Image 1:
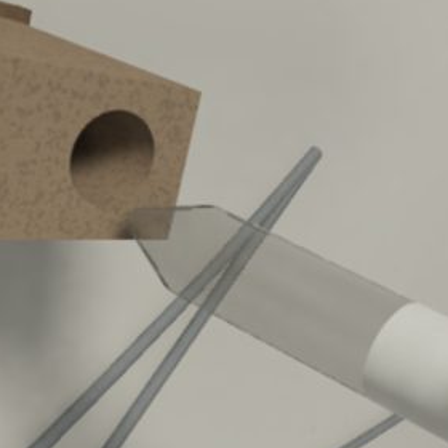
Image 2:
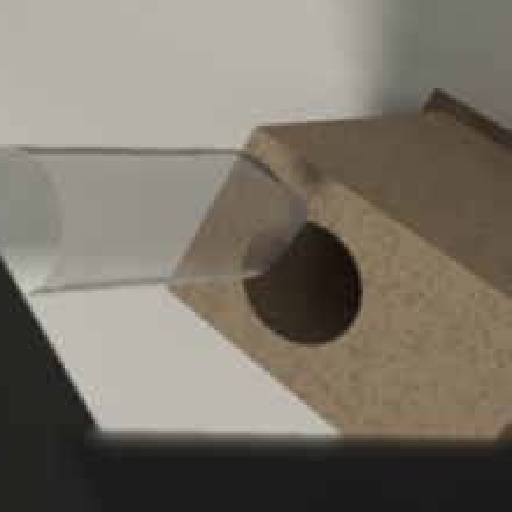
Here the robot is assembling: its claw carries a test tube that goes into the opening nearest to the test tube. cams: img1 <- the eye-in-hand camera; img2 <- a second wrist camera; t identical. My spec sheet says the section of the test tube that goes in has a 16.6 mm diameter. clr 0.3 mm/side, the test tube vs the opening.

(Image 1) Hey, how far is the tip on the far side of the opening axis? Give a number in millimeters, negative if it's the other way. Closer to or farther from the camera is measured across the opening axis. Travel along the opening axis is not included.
7
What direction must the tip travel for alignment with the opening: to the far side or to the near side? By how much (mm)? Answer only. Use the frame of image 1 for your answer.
7 mm to the near side
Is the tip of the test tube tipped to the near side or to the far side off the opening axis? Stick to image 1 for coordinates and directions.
Near side
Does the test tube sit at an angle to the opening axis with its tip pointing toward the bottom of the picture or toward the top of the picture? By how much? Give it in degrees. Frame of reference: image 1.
1 degree up
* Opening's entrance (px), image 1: (113, 158)
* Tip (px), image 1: (135, 218)
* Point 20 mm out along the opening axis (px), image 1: (193, 194)
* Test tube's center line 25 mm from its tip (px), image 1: (240, 272)
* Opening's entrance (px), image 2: (300, 281)
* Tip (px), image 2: (294, 211)
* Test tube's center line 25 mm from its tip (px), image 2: (181, 215)
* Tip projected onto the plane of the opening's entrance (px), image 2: (310, 209)
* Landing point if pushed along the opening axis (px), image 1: (120, 211)
